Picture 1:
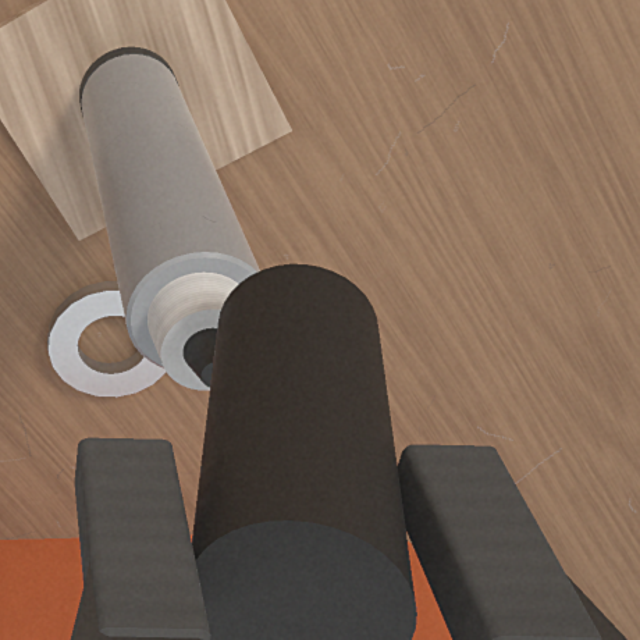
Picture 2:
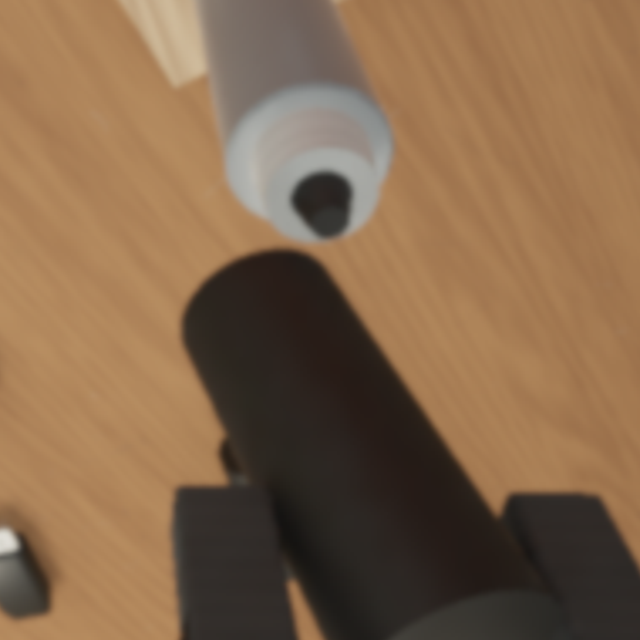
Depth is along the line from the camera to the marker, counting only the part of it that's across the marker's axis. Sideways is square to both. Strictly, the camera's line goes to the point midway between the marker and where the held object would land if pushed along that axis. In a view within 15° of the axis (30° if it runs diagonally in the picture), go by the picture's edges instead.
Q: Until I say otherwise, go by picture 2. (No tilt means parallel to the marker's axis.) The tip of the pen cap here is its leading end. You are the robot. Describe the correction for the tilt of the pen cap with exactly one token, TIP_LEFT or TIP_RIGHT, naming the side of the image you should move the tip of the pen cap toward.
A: TIP_RIGHT

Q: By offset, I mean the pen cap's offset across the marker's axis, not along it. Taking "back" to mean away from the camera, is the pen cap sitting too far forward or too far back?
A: too far back

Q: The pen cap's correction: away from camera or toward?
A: Toward the camera.

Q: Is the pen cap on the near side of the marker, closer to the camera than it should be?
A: No

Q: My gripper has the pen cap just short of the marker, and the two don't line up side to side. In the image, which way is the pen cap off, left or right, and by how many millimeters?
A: Left, 10.8 mm

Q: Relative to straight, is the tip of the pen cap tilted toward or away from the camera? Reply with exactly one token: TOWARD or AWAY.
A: TOWARD
